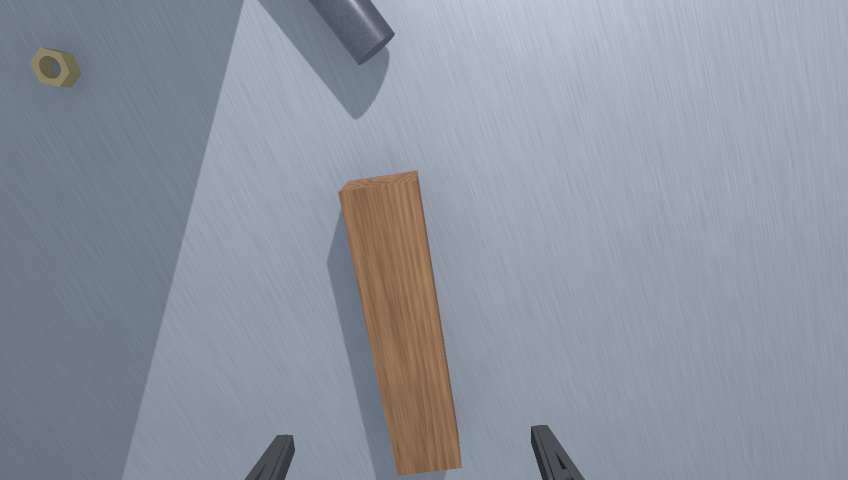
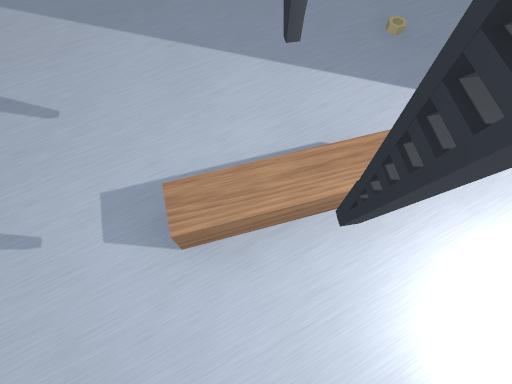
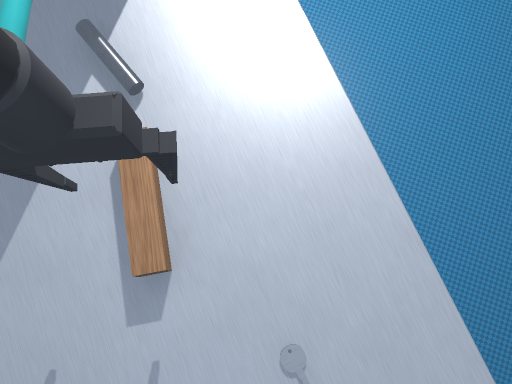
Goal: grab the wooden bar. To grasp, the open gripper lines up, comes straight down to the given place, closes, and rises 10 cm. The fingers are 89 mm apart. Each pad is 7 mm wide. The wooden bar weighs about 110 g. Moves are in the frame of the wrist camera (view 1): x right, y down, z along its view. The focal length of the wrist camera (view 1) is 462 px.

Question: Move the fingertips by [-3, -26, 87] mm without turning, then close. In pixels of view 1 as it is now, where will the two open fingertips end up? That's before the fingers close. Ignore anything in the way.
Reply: [332, 328] and [489, 321]

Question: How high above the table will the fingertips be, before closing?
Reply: 9 mm

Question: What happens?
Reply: It's held firmly, and lifts cleanly.

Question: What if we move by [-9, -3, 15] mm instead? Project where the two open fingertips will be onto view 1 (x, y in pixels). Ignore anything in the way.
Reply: [282, 419] and [499, 411]

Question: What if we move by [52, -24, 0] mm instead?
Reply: [433, 377] and [670, 368]

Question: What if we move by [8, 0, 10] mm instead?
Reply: [321, 431] and [545, 423]

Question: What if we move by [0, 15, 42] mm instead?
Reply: [319, 436] and [509, 428]

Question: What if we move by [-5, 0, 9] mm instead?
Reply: [289, 432] and [513, 424]

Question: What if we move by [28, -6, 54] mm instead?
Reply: [381, 383] and [562, 376]
